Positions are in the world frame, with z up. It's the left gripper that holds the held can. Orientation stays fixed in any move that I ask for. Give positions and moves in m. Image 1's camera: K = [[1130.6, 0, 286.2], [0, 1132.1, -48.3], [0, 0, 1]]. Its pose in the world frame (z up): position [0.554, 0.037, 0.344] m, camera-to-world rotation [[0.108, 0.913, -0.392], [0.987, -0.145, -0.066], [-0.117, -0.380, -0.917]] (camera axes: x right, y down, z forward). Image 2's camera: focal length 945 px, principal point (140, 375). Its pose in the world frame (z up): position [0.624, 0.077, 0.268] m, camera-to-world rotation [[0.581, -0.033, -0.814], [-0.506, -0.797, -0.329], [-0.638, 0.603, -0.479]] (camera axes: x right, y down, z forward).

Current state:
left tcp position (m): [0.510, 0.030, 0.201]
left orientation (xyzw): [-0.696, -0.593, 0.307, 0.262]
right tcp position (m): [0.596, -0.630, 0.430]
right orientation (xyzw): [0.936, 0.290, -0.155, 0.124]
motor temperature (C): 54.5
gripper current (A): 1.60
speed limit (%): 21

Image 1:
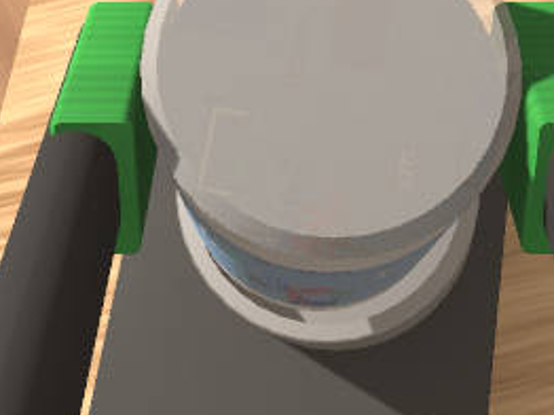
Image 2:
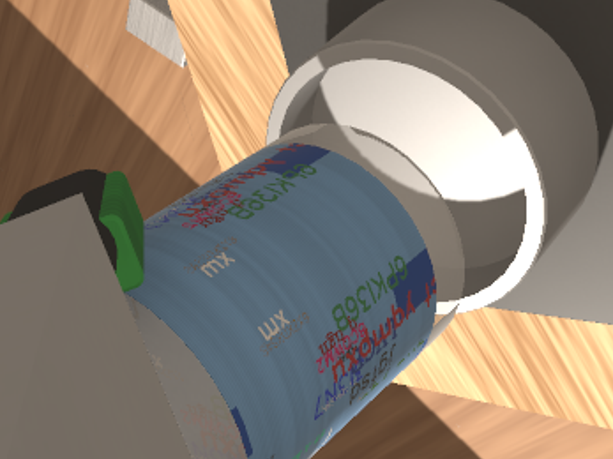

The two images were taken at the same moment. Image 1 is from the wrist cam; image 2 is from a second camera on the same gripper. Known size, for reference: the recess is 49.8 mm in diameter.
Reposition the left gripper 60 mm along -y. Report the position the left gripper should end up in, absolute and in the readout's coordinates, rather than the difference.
[0.510, -0.030, 0.201]

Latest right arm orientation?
[0.936, 0.290, -0.155, 0.124]

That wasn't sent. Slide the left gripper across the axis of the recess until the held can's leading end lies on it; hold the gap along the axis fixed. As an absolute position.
[0.507, 0.030, 0.201]
